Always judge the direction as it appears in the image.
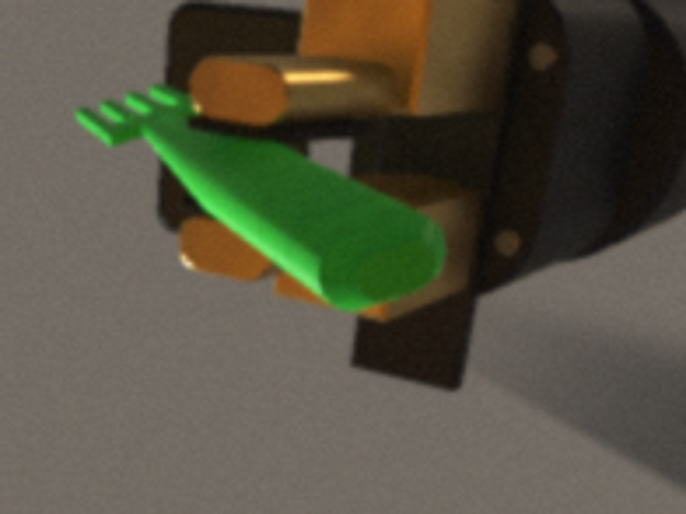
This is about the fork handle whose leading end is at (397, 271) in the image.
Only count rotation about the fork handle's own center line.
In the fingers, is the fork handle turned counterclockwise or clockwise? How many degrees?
Counterclockwise, 20°
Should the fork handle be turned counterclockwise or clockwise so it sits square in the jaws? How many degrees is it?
Clockwise, 20°
